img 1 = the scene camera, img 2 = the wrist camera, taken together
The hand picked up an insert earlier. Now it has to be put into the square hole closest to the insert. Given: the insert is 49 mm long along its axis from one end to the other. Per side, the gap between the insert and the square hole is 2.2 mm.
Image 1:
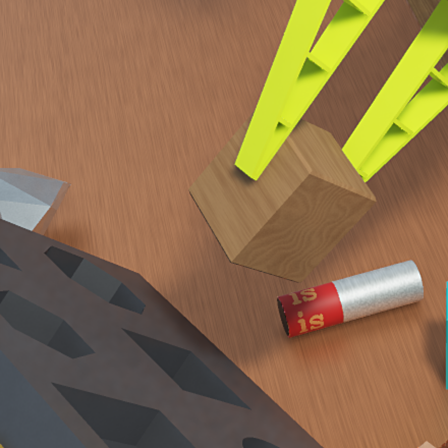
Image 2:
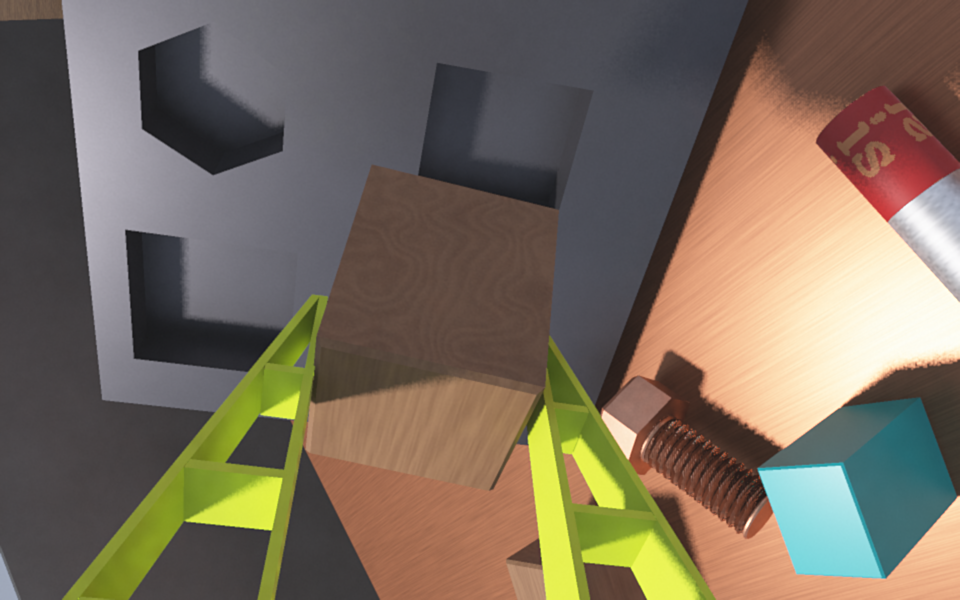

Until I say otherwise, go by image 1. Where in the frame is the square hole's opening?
(187, 369)
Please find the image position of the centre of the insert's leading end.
(243, 238)
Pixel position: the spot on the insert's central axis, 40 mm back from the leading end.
(307, 166)
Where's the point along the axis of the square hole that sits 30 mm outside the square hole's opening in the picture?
(227, 310)
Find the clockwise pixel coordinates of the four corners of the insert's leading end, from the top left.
(189, 194), (255, 217), (295, 282), (230, 262)
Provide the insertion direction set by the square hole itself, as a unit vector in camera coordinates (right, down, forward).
[-0.57, 0.81, 0.14]
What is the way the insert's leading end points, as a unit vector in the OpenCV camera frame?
[-0.65, 0.66, 0.37]
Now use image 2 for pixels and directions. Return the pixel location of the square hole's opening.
(499, 150)
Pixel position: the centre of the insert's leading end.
(449, 248)
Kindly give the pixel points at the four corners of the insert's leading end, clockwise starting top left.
(377, 166), (552, 209), (509, 316), (360, 282)
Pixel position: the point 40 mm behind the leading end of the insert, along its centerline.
(421, 389)
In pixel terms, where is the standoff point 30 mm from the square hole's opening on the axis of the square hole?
(507, 198)
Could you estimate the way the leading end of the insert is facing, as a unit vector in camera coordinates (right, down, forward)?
[0.12, -0.75, 0.65]
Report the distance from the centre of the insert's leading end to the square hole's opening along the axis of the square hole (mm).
60 mm
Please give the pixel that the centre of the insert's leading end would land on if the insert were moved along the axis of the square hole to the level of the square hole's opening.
(446, 139)
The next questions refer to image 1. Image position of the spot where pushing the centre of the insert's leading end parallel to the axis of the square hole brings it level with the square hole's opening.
(161, 361)
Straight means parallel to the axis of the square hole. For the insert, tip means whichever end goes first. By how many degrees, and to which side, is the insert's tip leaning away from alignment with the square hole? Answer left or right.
7 degrees, left
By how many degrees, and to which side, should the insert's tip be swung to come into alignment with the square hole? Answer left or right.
7 degrees, right
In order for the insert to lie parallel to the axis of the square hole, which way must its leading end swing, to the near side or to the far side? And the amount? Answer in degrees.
Near side, 15°
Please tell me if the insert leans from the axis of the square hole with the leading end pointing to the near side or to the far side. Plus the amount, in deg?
Far side, 15°
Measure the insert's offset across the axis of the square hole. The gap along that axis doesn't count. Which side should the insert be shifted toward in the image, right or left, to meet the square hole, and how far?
Right, 11 mm
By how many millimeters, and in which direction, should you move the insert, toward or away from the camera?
12 mm away from the camera
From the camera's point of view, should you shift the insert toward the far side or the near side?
The far side
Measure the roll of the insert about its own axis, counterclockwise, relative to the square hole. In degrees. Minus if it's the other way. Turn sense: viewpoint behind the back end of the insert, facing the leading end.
-2
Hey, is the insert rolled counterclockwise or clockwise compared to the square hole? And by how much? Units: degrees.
Clockwise, 2°
